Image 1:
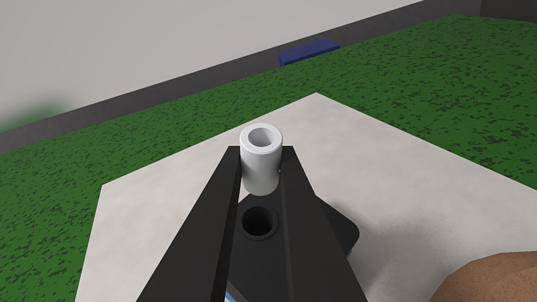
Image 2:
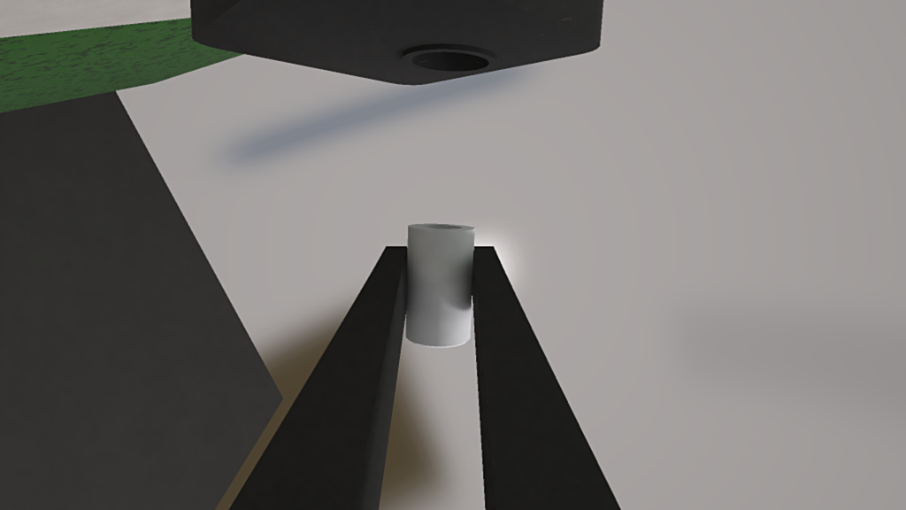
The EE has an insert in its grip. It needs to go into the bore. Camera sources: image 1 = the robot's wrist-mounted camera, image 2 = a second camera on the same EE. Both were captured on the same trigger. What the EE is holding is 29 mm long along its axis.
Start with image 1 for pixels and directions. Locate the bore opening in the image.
[257, 220]
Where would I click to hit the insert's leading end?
[260, 180]
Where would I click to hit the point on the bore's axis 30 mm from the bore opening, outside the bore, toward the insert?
[258, 191]
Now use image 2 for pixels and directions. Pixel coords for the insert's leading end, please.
[441, 226]
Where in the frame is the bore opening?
[450, 62]
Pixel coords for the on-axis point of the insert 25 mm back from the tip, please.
[438, 324]
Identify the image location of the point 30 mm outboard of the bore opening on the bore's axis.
[445, 190]
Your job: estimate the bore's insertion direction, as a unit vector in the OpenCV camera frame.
[0.04, -0.99, -0.15]
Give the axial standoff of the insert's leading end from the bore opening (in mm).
38.9 mm
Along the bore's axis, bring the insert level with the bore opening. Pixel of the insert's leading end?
[446, 62]
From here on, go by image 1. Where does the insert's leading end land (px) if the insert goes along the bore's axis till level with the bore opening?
[259, 220]
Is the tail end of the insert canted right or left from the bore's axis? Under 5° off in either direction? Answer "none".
none
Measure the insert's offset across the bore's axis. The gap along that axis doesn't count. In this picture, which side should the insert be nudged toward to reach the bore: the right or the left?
It should be nudged toward the left.
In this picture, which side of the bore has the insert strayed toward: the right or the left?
It has strayed toward the right.
